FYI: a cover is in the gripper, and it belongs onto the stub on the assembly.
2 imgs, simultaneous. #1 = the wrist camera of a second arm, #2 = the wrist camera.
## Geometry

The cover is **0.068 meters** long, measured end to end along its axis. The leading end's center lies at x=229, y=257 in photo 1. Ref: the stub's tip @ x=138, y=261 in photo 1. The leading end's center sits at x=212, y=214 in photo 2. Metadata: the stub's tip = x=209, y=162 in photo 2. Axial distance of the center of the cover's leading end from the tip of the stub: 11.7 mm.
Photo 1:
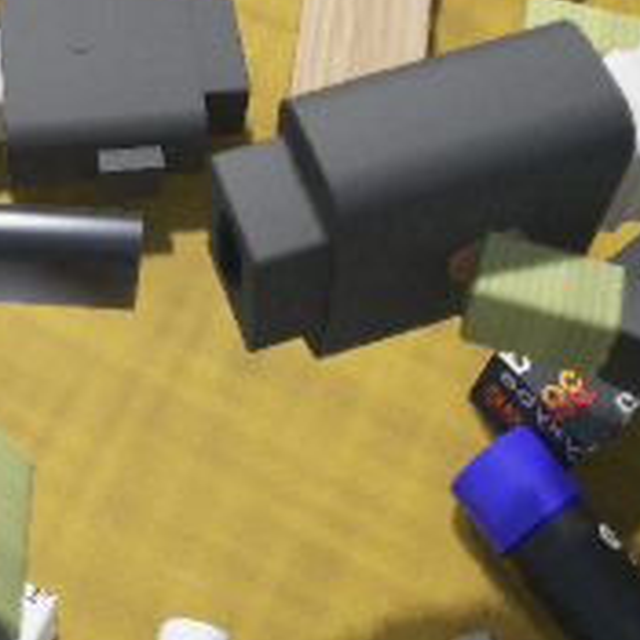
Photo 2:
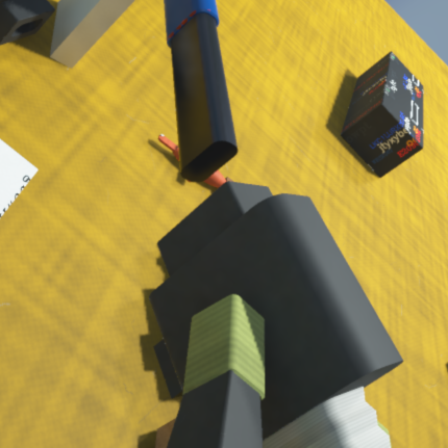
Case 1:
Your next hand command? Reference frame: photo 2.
Swing the cover's rear end 17 degrees left and 11 degrees to the near side, pivoting on its leading end. Shift the cover 0.0006 m right and 0.0054 m to the near side. Then push it straight on.
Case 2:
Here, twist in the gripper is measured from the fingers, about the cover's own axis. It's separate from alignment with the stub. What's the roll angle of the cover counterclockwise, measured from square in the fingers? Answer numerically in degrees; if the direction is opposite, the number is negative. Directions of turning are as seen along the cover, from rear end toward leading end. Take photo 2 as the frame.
10
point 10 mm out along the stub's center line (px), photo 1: x=218, y=266
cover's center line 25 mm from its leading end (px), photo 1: x=410, y=203
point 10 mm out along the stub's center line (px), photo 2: x=213, y=194
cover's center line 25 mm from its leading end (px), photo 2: x=258, y=312
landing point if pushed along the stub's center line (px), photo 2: x=208, y=176
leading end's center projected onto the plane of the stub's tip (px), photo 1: x=137, y=252
